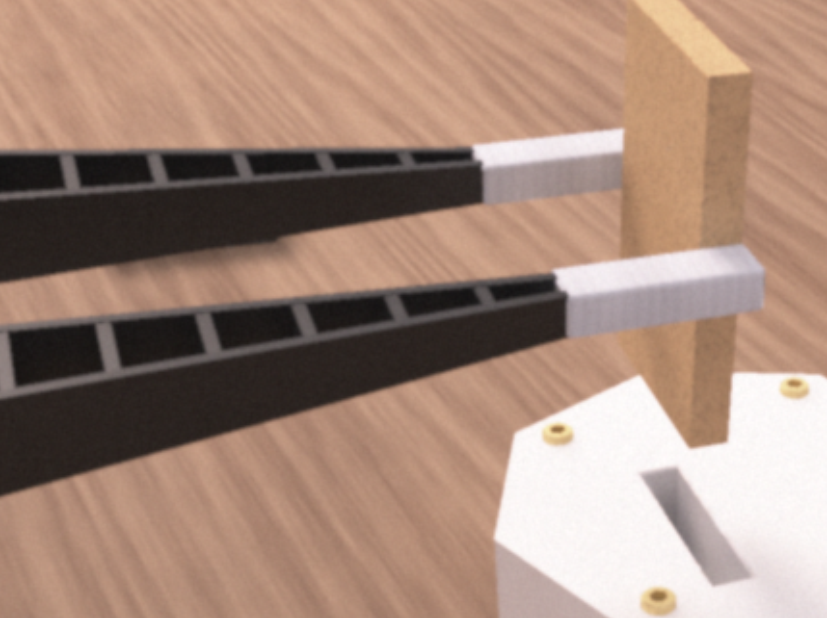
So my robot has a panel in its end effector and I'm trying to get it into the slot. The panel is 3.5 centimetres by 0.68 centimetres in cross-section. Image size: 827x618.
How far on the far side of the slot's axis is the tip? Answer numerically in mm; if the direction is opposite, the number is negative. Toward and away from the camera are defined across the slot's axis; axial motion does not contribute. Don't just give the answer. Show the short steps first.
Tip at [670, 391], slot at [694, 522]
Gap along the axis ≈ 25.7 mm
Pushed straight in, it lands at [670, 517]
Its miss has a component of 4.5 px away from the camera
Scale that way ≈ 3.31 px/mm
Offset = 4.5 / 3.31 = 1.4 mm
Final answer: 1.4
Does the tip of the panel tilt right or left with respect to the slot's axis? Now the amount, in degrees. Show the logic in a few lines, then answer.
Tip at [670, 391]
50 mm back along its center line: [683, 113]
If it were straight, that would be at [671, 111]
The difference has a component of 11.5 px right
At about 6.57 px/mm, that's 11.5 / 6.57 = 1.8 mm
Its rear end leans asin(1.8 / 50) = 2° that way, so its tip points left
Final answer: left, 2°
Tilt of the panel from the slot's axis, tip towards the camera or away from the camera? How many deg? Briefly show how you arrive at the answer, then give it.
Tip at [670, 391]
50 mm back along its center line: [683, 113]
If it were straight, that would be at [671, 111]
The difference has a component of 1.7 px towards the camera
At about 2.53 px/mm, that's 1.7 / 2.53 = 0.7 mm
Its rear end leans asin(0.7 / 50) = 1° that way, so its tip points away from the camera
Final answer: away, 1°
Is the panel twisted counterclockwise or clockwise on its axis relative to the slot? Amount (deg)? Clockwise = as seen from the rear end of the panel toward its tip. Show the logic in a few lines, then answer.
Across its tip, its midline runs from [651, 394] to [689, 388]
Matched to the slot, that would run from [651, 394] to [689, 388]
So it's rolled about 0°
Final answer: 0°
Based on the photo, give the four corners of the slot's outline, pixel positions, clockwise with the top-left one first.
[639, 473], [677, 465], [753, 575], [712, 585]
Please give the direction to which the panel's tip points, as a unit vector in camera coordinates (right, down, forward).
[-0.05, 0.84, 0.54]
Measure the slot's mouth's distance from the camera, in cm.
31.7 cm
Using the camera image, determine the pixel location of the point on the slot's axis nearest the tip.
[695, 396]
